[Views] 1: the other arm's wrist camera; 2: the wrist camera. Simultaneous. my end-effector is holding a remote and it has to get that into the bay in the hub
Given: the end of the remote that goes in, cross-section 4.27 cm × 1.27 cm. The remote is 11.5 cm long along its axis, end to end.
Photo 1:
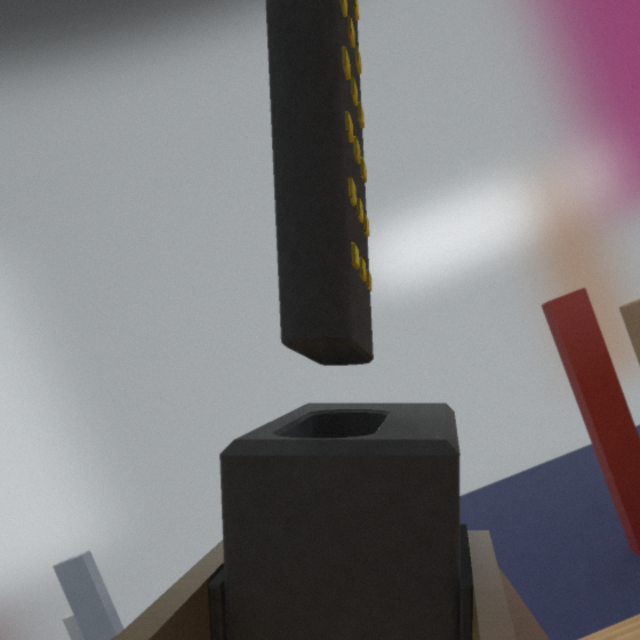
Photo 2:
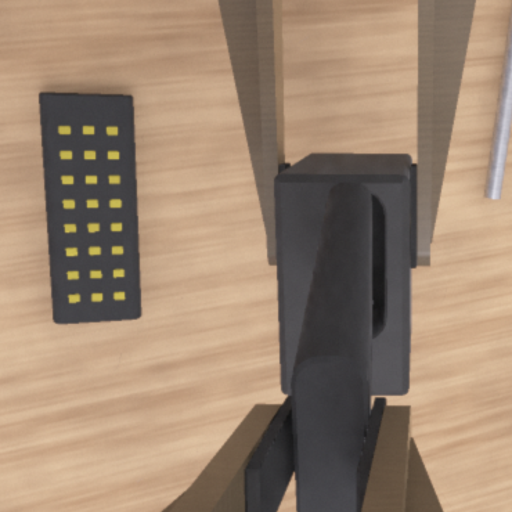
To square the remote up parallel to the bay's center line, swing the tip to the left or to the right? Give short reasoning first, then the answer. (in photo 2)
Tip at (350, 251)
50 mm back along its center line: (344, 318)
If it were straight, that would be at (334, 291)
The difference has a component of 10.0 px to the right
At about 4.16 px/mm, that's 10.0 / 4.16 = 2.4 mm
Its rear end leans asin(2.4 / 50) = 3° that way, so its tip points to the left
Final answer: right
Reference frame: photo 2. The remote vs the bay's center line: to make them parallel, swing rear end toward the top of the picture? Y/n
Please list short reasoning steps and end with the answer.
Tip at (350, 251)
50 mm back along its center line: (344, 318)
If it were straight, that would be at (334, 291)
The difference has a component of 27.3 px toward the bottom of the picture
At about 4.02 px/mm, that's 27.3 / 4.02 = 6.8 mm
Its rear end leans asin(6.8 / 50) = 8° that way, so its tip points toward the top of the picture
Final answer: yes
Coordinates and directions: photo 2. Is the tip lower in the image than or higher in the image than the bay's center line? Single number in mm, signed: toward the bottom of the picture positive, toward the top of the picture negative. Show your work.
Tip at (350, 251), bay at (355, 266)
Gap along the axis ≈ 14.1 mm
Pushed straight in, it lands at (354, 242)
Its miss has a component of 24.3 px toward the top of the picture
Scale that way ≈ 3.11 px/mm
Offset = 24.3 / 3.11 = 7.8 mm
Final answer: -7.8
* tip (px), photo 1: (333, 355)
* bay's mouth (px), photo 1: (338, 421)
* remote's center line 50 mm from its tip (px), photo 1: (321, 107)
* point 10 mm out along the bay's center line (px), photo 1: (337, 374)
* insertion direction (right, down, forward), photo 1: [0.00, 0.99, 0.12]
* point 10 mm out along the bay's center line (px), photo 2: (353, 273)
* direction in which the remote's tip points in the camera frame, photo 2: [-0.07, -0.35, 0.93]
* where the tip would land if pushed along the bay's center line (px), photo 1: (334, 425)
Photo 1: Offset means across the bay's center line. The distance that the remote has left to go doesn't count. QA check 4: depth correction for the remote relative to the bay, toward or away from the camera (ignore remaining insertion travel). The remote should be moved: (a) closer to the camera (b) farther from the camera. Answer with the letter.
b
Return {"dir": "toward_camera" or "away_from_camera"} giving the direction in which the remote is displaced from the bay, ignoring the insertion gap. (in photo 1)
{"dir": "toward_camera"}
